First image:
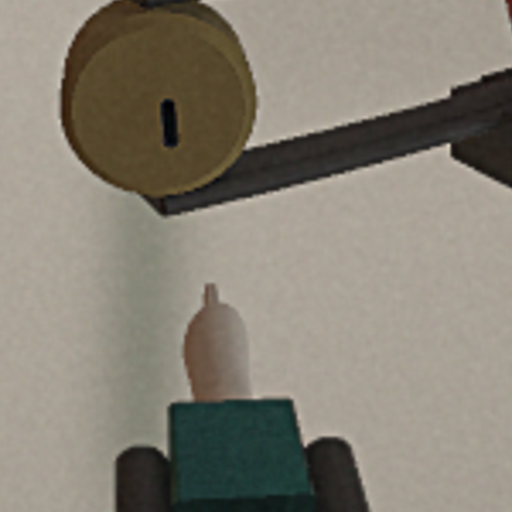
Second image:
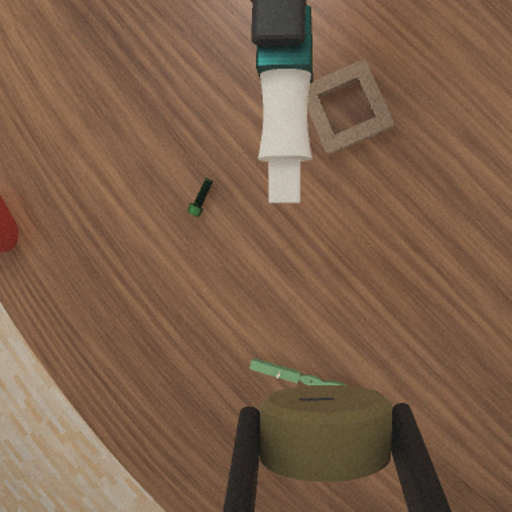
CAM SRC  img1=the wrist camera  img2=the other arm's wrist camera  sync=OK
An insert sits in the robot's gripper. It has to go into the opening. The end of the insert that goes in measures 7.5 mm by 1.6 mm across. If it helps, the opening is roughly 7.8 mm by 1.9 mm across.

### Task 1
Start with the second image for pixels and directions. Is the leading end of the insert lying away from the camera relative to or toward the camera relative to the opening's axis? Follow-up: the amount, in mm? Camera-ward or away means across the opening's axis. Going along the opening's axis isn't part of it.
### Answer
toward, 3 mm

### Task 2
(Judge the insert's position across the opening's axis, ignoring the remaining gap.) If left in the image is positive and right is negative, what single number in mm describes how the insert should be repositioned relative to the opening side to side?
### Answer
-8 mm

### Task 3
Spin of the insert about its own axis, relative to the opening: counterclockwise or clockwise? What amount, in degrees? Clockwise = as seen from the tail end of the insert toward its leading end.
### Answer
clockwise, 4°
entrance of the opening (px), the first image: [169, 123]
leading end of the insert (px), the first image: [210, 307]
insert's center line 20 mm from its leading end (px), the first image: [221, 391]
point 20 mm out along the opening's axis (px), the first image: [174, 171]
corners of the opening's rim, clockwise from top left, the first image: [161, 101], [173, 100], [177, 145], [165, 146]
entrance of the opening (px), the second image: [316, 399]
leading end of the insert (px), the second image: [284, 202]
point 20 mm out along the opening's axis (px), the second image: [317, 318]
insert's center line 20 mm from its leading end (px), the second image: [285, 121]
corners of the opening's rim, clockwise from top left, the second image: [300, 398], [332, 397], [333, 399], [300, 400]
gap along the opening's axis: 47 mm
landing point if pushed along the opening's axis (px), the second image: [282, 402]
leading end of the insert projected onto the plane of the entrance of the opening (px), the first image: [190, 167]
